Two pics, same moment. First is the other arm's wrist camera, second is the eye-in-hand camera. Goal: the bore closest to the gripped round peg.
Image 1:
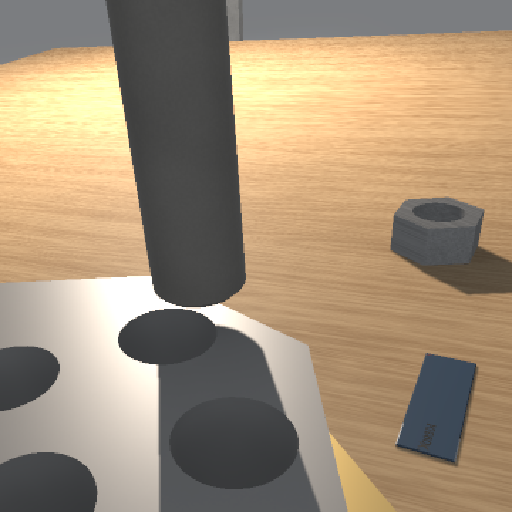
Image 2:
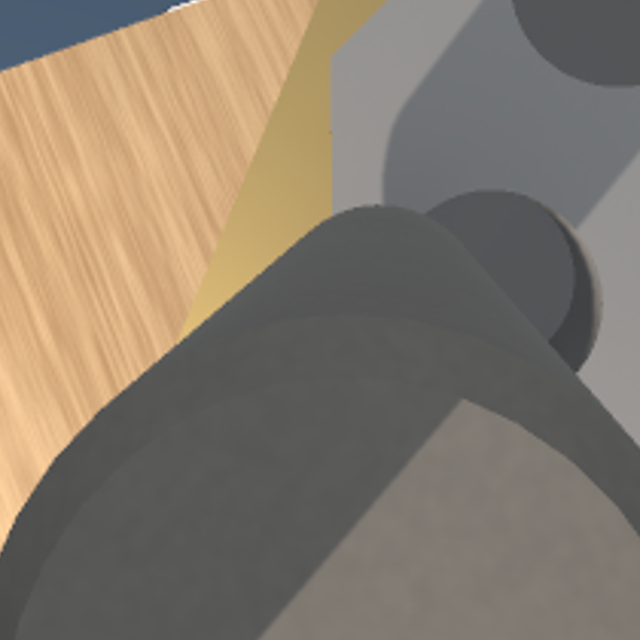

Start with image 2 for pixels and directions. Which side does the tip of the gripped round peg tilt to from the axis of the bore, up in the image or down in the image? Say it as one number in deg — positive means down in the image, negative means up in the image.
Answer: 0

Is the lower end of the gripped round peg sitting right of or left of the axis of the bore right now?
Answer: left

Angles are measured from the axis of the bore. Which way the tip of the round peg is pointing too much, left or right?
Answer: It points too much to the left.

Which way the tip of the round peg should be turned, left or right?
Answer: It should be turned to the right.

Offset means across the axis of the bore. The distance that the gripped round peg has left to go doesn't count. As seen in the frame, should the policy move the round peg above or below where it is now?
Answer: Above

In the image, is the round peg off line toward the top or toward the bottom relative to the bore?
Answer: Toward the bottom
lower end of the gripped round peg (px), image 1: (199, 285)
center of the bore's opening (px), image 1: (167, 334)
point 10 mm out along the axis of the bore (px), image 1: (164, 307)
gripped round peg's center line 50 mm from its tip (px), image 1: (181, 131)
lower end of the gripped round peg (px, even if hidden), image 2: (380, 312)
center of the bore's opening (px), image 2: (494, 297)
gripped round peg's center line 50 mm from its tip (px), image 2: (376, 375)
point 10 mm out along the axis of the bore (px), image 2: (496, 305)
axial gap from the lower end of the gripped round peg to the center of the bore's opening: 10.0 mm
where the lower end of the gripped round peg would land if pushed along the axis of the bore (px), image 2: (384, 304)
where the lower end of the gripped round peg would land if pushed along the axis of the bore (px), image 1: (201, 312)

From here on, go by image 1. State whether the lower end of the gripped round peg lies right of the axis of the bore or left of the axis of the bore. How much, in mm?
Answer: right, 11.5 mm

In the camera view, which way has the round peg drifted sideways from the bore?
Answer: To the right

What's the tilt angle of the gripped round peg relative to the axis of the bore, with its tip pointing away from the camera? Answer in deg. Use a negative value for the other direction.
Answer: 2

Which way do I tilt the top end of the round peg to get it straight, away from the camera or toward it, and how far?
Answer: Away from the camera, 2 degrees
